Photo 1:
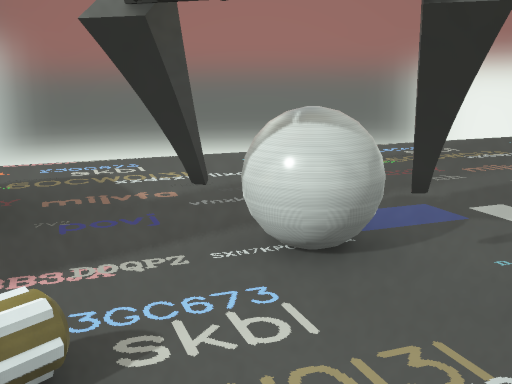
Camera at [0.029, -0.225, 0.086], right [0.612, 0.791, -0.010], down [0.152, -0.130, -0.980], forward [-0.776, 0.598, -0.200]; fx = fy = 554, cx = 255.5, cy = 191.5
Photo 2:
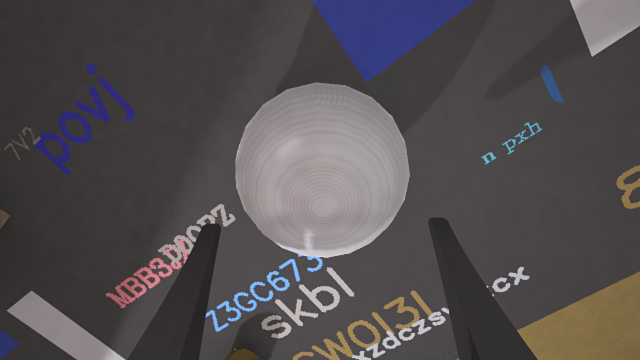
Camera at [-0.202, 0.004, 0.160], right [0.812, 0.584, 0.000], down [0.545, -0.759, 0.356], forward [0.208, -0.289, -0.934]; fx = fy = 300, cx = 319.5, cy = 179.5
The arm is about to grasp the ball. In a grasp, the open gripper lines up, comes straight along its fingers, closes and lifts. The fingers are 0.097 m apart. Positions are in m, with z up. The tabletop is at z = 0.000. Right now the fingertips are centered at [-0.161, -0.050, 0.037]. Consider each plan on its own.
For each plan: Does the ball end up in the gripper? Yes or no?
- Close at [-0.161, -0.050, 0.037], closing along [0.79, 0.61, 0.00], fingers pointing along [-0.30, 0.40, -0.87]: No
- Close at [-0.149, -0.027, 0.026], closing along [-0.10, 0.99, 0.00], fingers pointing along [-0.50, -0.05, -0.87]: No
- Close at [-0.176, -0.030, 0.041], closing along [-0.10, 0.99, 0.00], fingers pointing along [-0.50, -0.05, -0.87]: Yes
